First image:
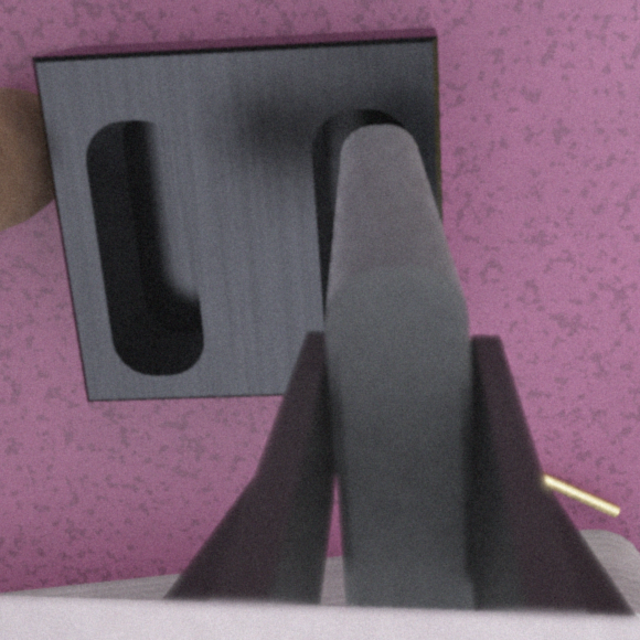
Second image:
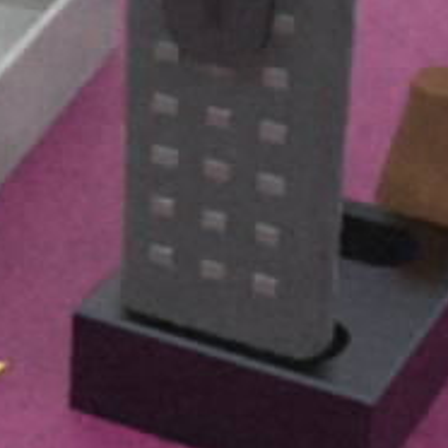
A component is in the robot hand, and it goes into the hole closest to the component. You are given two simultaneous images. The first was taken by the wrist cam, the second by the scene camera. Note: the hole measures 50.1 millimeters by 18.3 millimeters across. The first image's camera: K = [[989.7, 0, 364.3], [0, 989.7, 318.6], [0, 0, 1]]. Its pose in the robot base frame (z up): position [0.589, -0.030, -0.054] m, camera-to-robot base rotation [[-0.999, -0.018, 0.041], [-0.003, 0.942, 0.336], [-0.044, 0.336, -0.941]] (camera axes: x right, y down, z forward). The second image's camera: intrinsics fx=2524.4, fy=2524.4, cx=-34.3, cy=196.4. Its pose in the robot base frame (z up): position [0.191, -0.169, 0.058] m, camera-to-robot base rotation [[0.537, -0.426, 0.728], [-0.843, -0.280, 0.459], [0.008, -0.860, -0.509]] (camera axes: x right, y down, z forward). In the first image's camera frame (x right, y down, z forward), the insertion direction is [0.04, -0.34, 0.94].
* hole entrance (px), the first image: (366, 245)
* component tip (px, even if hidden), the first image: (384, 247)
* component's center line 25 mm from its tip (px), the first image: (387, 289)
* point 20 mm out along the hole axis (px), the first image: (361, 276)
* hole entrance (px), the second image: (233, 315)
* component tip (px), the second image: (224, 319)
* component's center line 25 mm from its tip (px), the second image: (229, 220)
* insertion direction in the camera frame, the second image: [-0.01, 0.86, 0.51]
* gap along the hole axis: 0.5 mm
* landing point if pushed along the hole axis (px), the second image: (224, 322)
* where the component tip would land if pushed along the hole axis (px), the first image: (384, 247)

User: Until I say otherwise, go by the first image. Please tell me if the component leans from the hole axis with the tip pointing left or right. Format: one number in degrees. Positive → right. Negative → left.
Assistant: -3

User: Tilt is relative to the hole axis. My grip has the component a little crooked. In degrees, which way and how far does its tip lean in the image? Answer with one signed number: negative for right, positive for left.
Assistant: 3°

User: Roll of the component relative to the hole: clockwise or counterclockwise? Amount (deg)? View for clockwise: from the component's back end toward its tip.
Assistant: 0°

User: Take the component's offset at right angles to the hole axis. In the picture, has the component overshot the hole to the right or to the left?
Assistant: It has overshot to the right.

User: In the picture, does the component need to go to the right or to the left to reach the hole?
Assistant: It needs to go to the left.

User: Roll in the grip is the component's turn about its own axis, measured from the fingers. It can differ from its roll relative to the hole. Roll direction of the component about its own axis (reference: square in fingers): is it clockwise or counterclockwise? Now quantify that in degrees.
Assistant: 4° counterclockwise

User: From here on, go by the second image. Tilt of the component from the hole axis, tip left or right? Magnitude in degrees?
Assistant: 1° right

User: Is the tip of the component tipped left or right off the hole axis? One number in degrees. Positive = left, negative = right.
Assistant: -1
